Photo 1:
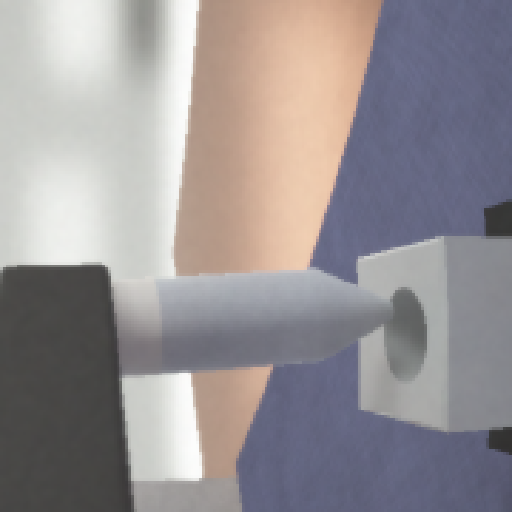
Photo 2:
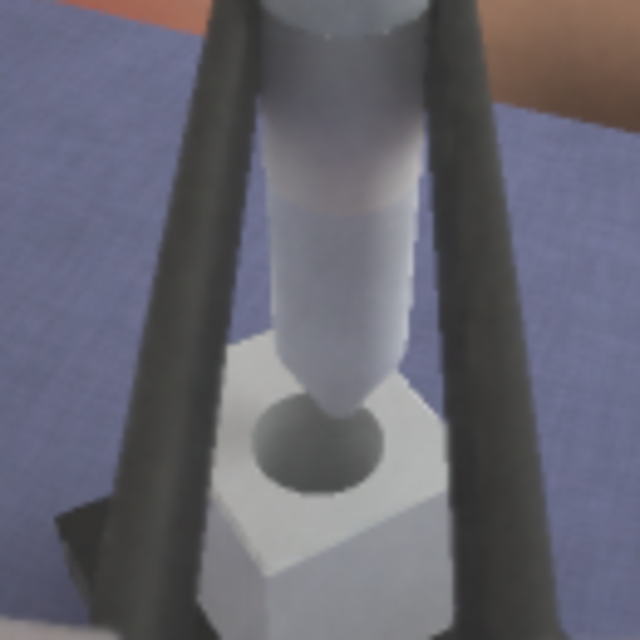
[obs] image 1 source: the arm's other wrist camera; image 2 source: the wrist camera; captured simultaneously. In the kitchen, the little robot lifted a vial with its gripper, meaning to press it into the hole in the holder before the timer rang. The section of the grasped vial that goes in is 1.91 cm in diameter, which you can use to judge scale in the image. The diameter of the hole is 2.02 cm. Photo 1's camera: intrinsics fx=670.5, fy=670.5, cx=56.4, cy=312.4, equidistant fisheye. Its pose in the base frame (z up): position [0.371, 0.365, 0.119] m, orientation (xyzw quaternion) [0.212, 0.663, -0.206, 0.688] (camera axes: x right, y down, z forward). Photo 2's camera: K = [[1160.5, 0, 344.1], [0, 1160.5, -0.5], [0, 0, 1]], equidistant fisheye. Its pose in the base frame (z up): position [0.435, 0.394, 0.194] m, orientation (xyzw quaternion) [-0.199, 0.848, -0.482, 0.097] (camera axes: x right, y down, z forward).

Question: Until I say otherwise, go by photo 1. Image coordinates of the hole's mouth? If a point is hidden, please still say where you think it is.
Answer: [404, 335]
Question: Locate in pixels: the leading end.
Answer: [388, 310]
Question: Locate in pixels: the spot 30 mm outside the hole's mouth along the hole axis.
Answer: [272, 339]
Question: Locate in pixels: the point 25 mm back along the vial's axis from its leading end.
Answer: [281, 317]
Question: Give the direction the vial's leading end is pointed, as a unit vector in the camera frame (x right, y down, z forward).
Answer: [1.00, -0.06, 0.01]
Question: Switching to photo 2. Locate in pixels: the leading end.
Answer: [339, 406]
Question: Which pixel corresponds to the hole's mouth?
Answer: [317, 441]
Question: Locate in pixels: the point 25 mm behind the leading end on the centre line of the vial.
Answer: [340, 301]
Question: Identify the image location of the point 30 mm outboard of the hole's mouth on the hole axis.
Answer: [320, 307]
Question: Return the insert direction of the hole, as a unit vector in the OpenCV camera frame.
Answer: [-0.03, 0.86, 0.52]
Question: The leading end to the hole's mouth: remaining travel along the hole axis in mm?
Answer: 2.4 mm
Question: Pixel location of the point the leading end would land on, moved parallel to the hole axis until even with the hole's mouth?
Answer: [339, 416]
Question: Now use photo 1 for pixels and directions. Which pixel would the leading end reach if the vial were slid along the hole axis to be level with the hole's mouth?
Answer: [397, 310]
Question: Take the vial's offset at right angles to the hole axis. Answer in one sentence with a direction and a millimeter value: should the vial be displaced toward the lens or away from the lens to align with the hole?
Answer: It should be displaced 2.7 mm toward the lens.
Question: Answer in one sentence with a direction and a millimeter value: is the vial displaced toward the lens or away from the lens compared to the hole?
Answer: It is displaced 2.7 mm away from the lens.
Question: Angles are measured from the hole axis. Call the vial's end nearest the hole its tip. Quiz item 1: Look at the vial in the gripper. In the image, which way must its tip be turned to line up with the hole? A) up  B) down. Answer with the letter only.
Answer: B
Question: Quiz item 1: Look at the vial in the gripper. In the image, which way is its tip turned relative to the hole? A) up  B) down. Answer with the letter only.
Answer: A
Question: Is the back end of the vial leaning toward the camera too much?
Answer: Yes
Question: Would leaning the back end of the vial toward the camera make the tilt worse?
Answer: Yes
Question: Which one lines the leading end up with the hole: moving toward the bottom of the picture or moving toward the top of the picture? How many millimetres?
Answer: 5.4 mm down
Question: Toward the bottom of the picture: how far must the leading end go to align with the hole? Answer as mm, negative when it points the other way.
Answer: 5.4
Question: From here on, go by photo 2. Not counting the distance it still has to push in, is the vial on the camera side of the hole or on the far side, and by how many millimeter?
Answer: On the far side, 5.2 mm.
